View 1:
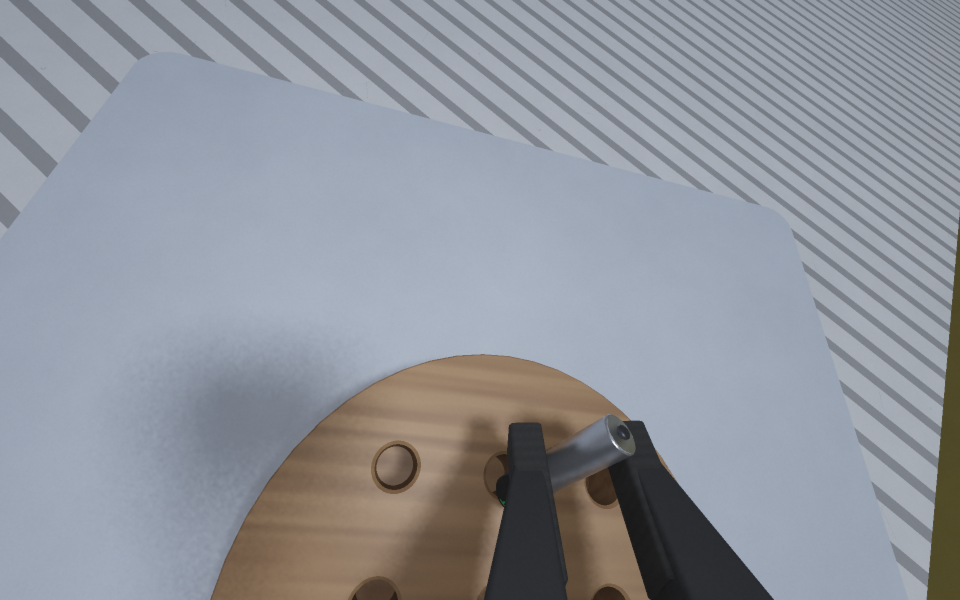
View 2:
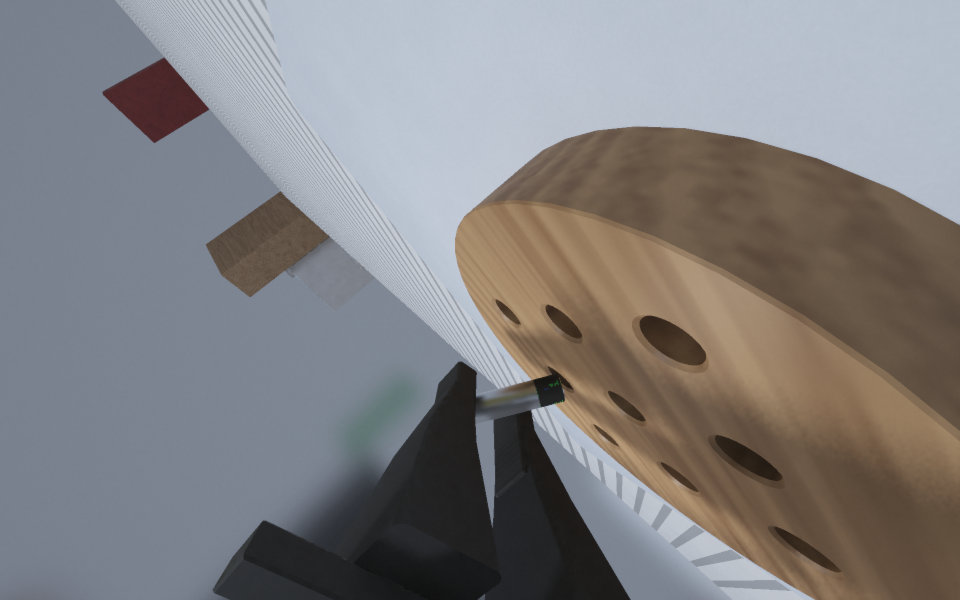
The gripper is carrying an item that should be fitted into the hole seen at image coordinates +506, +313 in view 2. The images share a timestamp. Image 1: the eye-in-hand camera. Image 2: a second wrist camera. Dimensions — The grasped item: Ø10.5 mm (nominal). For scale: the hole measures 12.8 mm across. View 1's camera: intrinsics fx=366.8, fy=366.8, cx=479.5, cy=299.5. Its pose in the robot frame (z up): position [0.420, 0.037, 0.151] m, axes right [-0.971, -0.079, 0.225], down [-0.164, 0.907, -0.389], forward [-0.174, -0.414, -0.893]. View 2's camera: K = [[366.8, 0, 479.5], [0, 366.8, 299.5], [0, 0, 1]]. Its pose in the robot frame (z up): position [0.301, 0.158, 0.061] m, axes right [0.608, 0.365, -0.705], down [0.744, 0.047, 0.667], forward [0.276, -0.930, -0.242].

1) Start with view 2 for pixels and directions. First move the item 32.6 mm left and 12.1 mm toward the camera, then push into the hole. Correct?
No. Swing the item's back end 31.0 deg right and 10.5 deg toward the camera, pivoting on its tip. Then make that move, and slide it straight in.

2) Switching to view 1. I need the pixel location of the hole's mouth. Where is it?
(604, 484)

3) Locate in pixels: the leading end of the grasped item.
(508, 493)

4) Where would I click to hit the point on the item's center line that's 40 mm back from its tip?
(608, 440)

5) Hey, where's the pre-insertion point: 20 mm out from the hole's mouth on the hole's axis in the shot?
(641, 488)

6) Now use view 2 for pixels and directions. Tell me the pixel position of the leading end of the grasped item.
(561, 387)

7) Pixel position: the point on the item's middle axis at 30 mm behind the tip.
(483, 407)

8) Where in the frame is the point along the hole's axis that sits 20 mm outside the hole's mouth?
(466, 352)

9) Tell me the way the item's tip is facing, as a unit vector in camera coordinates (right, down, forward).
[0.96, -0.26, -0.05]

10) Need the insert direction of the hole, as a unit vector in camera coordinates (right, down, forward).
[0.70, -0.67, 0.24]

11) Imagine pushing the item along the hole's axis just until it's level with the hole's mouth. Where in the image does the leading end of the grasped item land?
(565, 382)

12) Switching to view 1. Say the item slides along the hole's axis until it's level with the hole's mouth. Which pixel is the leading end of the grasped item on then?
(505, 492)

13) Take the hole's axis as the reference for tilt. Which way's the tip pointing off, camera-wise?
Toward the camera.

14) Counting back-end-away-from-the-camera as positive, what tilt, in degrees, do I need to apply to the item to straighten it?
-22.5 degrees
